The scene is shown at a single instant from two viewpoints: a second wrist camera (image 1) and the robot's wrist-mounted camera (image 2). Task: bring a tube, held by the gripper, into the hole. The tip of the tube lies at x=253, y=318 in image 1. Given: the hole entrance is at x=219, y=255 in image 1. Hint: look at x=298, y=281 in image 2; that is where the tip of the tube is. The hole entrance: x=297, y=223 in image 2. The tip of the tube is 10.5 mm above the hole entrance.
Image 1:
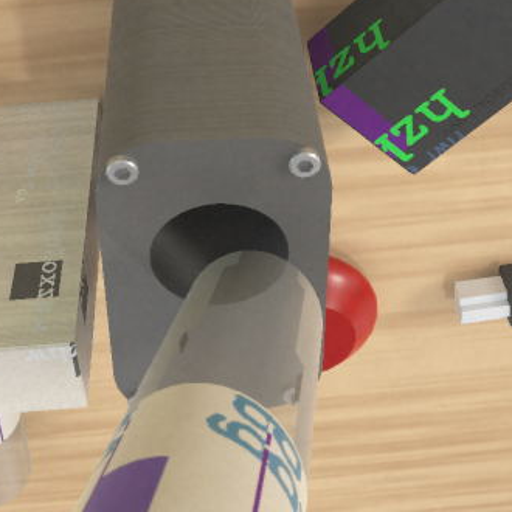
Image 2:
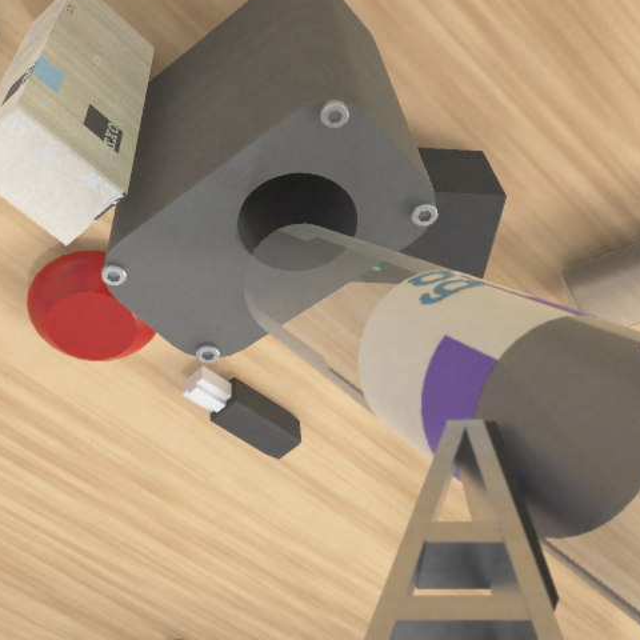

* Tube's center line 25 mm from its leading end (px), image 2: x=344, y=306

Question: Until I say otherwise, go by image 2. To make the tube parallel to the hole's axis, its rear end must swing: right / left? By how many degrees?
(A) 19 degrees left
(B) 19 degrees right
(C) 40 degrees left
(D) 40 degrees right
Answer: A

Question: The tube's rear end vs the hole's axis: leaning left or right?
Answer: Right
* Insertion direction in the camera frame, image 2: [0.00, -0.52, 0.86]
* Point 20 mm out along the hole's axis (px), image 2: x=304, y=281
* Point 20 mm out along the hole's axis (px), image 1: x=225, y=343
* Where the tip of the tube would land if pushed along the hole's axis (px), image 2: x=295, y=251

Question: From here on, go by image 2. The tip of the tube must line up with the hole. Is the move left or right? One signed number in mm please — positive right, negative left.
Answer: 1.3

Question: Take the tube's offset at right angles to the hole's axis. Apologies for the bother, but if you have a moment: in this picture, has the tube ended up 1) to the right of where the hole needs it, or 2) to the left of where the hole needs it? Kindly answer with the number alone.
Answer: 2
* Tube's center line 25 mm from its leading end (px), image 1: x=237, y=373

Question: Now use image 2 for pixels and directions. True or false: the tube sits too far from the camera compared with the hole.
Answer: True

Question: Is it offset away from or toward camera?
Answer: Away

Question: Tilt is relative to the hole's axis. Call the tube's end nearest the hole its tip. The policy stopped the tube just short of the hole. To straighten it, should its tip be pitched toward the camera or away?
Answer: Its tip should be pitched toward the camera.
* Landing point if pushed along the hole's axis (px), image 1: x=249, y=274

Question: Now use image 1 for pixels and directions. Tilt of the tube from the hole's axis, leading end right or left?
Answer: Right
